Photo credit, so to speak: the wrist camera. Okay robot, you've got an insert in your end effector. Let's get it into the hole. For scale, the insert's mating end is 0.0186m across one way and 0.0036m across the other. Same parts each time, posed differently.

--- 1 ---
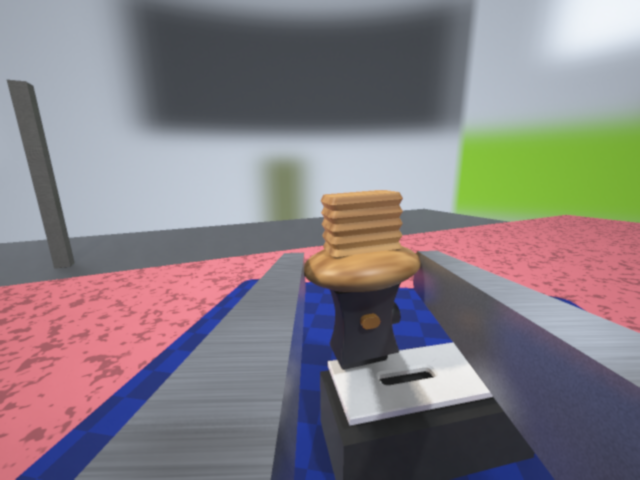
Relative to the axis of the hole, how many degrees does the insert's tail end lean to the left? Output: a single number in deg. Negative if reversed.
2
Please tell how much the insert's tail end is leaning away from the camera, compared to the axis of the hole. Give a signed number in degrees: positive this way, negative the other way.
-1
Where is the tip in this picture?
[363, 362]

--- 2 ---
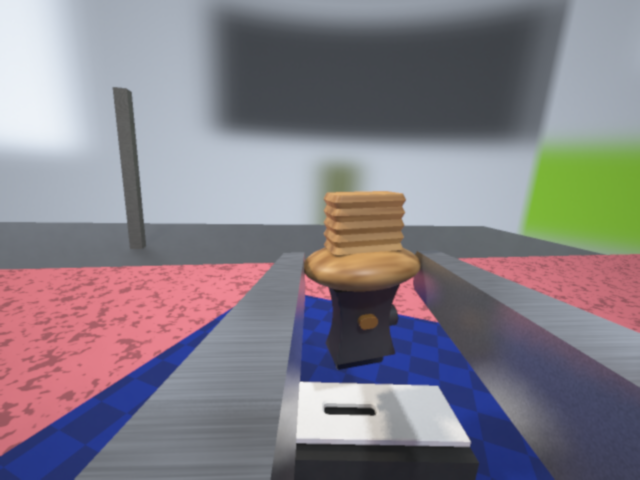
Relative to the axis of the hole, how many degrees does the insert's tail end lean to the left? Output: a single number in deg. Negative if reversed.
3
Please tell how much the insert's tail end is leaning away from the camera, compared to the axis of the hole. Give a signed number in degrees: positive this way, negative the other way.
-1
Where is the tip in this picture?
[358, 363]

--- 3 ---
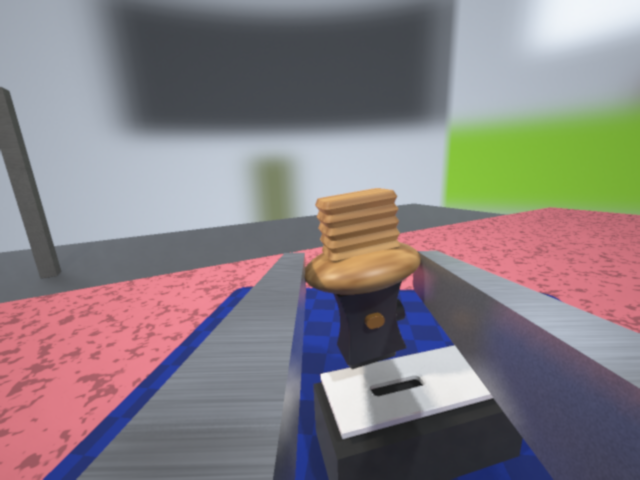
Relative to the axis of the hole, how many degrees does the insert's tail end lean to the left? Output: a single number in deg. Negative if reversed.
5
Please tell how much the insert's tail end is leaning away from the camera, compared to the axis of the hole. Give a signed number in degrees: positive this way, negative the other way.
-3
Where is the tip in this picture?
[372, 360]

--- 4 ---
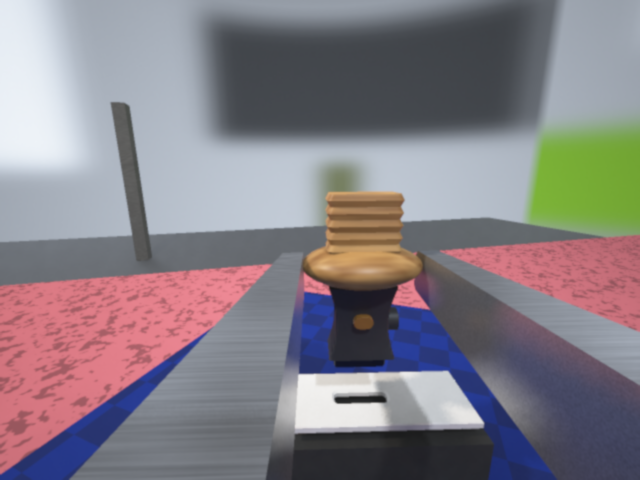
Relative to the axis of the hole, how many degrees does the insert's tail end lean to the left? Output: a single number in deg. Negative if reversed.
0
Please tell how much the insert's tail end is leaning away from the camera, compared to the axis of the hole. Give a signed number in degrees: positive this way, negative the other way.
0
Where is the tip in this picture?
[358, 364]

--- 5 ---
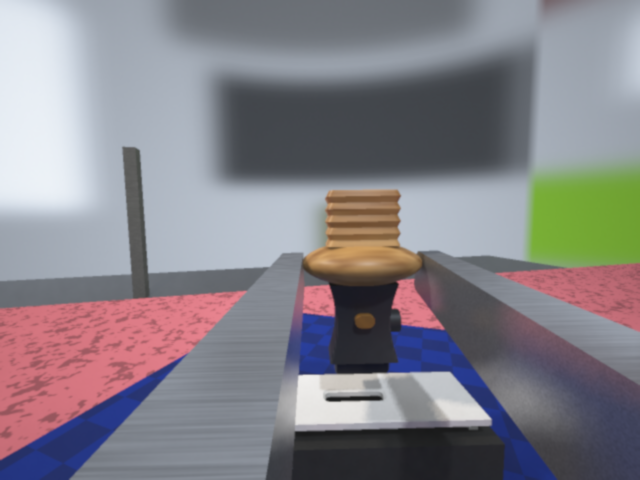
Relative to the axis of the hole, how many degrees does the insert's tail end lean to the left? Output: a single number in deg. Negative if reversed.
0
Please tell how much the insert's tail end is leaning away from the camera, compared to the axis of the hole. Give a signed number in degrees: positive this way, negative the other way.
0
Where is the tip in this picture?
[361, 371]
